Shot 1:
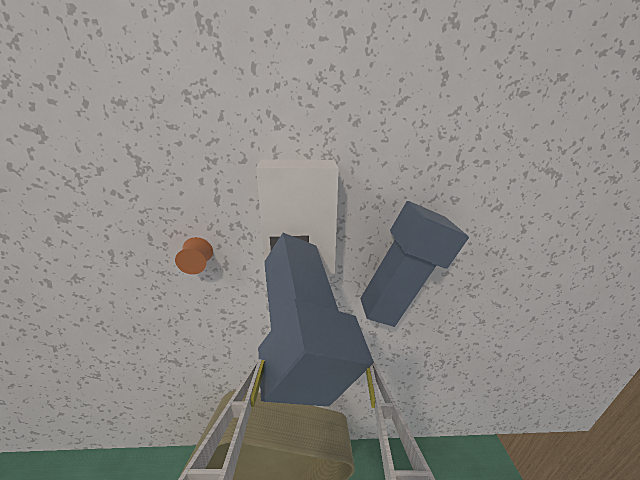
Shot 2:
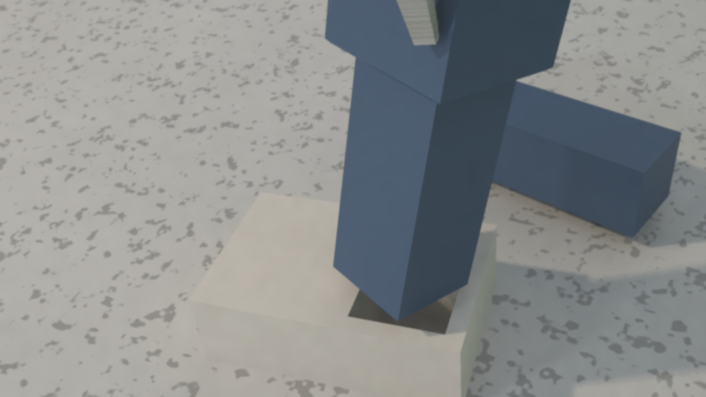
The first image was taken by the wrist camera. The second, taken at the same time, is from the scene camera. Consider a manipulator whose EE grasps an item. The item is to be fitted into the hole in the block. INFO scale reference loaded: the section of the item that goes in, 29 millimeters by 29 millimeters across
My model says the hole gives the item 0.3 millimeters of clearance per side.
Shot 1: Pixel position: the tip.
(290, 253)

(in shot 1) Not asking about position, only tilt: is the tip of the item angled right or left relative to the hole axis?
left

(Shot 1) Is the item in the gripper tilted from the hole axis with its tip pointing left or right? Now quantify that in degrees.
left, 9 degrees

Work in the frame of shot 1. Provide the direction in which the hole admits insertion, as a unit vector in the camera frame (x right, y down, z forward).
[-0.10, -0.44, 0.89]

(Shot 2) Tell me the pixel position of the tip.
(400, 275)

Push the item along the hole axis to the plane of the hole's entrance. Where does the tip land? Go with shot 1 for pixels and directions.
(290, 250)

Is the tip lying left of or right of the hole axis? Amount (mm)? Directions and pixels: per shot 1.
0 mm

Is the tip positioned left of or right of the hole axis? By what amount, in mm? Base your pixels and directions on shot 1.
0 mm

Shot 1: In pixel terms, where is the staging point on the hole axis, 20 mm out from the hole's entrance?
(289, 266)

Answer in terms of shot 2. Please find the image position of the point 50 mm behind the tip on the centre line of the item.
(425, 130)

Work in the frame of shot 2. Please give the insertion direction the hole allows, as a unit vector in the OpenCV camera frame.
[0.10, 0.78, 0.62]

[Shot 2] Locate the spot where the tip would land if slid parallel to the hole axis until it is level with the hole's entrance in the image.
(401, 287)

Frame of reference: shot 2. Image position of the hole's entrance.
(408, 289)

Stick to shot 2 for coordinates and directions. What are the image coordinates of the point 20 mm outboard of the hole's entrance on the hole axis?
(405, 240)

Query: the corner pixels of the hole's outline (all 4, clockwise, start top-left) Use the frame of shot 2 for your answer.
(377, 250), (467, 264), (445, 334), (347, 316)

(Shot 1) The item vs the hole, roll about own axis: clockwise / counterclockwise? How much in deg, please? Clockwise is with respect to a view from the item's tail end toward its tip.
clockwise, 31 degrees

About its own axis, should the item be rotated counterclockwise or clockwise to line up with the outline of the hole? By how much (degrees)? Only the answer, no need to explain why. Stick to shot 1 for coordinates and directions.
counterclockwise, 31 degrees

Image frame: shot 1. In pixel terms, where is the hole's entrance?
(290, 253)

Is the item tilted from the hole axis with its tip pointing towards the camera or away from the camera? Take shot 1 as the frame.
towards

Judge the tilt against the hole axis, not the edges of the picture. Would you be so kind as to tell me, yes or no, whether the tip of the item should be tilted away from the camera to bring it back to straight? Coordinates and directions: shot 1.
Yes

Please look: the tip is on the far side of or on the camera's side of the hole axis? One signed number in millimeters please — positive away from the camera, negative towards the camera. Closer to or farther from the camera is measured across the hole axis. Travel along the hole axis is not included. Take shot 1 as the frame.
-3

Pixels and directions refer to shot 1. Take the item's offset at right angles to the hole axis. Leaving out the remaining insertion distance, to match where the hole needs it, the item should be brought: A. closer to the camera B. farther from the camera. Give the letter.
B

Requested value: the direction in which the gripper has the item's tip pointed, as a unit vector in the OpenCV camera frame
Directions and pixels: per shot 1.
[-0.24, -0.57, 0.79]

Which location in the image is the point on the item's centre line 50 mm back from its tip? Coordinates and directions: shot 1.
(301, 302)

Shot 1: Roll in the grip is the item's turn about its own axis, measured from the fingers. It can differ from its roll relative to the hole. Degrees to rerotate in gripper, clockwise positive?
-33°

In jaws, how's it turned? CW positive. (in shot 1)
+33°

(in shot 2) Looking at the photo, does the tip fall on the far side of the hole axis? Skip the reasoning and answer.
yes

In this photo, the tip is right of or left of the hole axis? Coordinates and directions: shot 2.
left

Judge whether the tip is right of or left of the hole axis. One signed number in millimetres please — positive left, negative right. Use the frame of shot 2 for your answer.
2
